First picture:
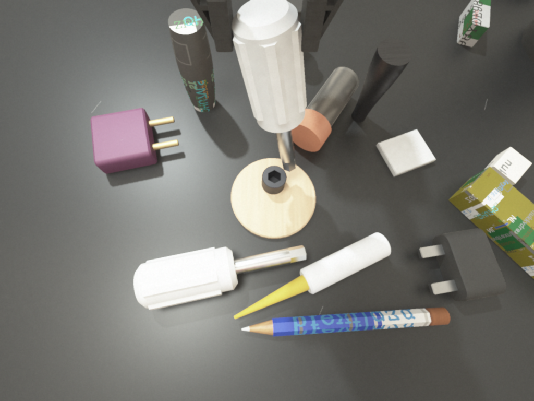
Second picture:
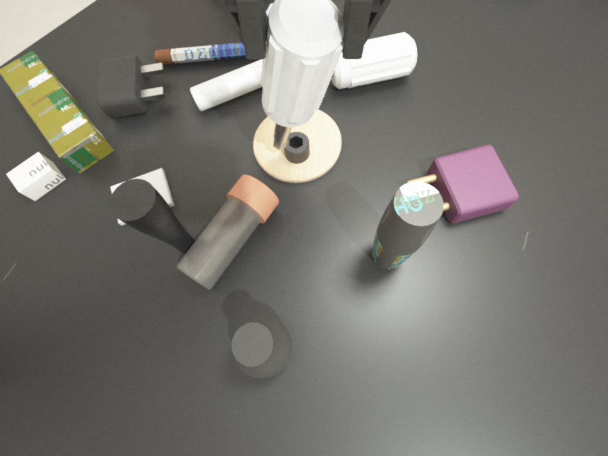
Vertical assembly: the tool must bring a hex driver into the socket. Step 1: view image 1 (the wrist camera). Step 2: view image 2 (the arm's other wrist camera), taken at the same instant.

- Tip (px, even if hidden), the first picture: (289, 166)
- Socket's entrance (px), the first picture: (274, 176)
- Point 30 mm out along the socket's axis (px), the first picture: (278, 154)
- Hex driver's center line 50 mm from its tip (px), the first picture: (279, 108)
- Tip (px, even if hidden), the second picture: (279, 143)
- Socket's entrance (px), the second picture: (296, 142)
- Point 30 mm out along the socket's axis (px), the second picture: (291, 109)
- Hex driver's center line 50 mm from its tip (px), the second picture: (290, 97)
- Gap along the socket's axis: 6 mm
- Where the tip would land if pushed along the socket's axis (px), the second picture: (280, 149)
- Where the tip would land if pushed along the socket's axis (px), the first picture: (288, 170)

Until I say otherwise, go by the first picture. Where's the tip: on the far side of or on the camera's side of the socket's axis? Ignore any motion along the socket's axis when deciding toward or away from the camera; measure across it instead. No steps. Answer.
Far side

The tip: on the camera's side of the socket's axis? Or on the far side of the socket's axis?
Far side

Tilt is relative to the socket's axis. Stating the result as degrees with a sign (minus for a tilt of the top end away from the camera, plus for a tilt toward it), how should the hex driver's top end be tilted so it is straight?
+7°

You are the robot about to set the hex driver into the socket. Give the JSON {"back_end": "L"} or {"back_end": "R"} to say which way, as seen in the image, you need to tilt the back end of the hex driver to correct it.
{"back_end": "R"}

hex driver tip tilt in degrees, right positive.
14

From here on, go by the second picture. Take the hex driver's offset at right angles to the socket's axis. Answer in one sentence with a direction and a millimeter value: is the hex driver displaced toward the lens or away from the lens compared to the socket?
It is displaced 3 mm toward the lens.

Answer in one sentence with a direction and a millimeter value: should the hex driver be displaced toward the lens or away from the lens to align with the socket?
It should be displaced 3 mm away from the lens.
